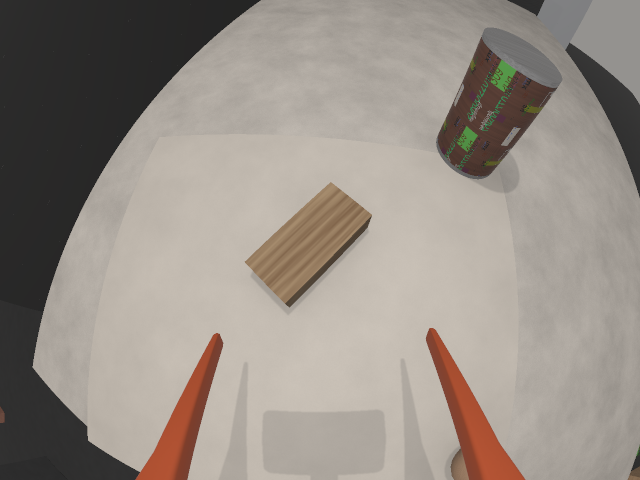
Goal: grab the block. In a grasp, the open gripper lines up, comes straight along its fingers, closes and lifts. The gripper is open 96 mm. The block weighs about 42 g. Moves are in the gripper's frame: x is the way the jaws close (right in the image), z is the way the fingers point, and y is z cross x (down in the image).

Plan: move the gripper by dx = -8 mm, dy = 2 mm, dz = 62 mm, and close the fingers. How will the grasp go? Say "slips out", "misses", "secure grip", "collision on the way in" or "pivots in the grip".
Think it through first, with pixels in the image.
Open fingertips: (236, 267) and (384, 264)
Their height above the table: 22 mm
Way in: clear.
The fingers overlap it by 6 mm from their tips.
They meet a corner or a slope.
That's too steep for friction to hold.
Answer: slips out

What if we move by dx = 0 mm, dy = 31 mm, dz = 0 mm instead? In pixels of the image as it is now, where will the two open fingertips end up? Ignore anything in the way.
(236, 373) and (413, 369)

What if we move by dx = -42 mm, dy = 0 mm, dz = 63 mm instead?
(191, 263) and (331, 261)
